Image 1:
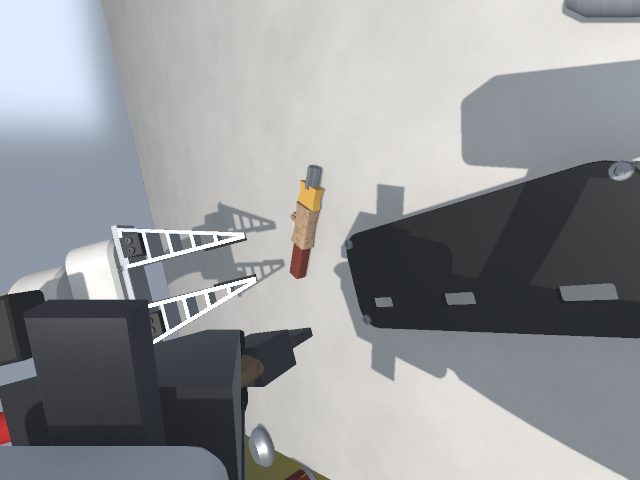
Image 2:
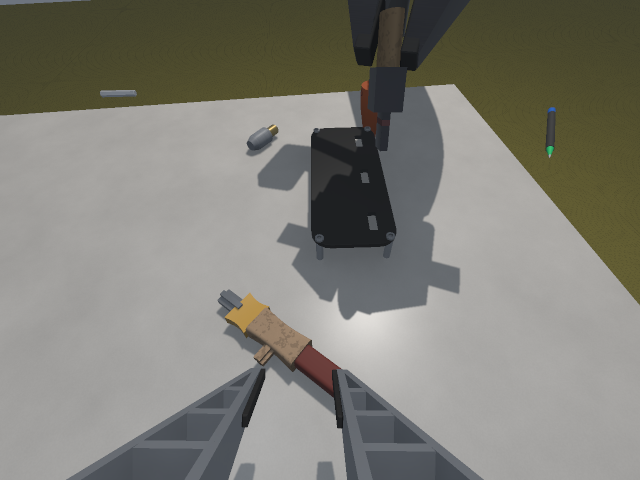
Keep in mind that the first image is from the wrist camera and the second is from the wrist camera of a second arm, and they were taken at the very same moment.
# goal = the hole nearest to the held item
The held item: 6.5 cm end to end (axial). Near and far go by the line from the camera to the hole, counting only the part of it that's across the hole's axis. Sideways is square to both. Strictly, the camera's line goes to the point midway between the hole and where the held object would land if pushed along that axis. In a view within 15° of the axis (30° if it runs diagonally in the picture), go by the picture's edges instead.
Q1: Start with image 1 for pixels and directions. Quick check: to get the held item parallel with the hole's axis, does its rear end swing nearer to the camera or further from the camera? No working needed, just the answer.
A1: further
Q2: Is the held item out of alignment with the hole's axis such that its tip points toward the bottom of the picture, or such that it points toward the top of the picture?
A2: up
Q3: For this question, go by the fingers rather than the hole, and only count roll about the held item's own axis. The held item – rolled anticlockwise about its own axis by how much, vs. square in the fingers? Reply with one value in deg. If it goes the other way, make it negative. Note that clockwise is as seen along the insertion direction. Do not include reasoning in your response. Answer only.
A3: +21
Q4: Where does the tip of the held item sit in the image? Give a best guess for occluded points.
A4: (299, 332)
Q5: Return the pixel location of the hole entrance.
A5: (381, 303)
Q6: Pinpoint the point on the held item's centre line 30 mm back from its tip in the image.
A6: (257, 356)
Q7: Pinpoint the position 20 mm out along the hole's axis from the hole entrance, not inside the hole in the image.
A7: (356, 312)
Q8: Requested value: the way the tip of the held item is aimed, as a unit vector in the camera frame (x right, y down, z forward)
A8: [0.52, -0.10, 0.85]
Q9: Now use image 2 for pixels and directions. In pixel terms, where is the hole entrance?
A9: (372, 220)
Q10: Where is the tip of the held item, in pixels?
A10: (381, 148)
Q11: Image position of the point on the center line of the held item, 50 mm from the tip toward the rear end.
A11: (389, 47)
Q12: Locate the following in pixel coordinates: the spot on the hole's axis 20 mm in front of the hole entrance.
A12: (376, 199)
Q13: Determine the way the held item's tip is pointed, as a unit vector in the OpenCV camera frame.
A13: [0.00, 0.89, 0.46]
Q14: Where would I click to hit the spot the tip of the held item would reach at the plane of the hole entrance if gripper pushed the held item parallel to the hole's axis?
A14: (371, 219)
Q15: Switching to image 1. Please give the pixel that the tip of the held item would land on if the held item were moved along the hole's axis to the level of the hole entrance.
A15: (382, 301)
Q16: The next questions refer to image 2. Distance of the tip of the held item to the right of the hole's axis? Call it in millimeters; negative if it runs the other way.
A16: -1.4
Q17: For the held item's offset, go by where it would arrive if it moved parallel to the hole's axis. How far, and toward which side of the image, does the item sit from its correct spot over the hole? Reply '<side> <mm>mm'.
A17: left 1.4mm
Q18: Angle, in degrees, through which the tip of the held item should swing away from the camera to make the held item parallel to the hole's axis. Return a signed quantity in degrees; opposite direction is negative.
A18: +22
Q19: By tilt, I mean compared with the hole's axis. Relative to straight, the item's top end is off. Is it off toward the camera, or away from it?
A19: away
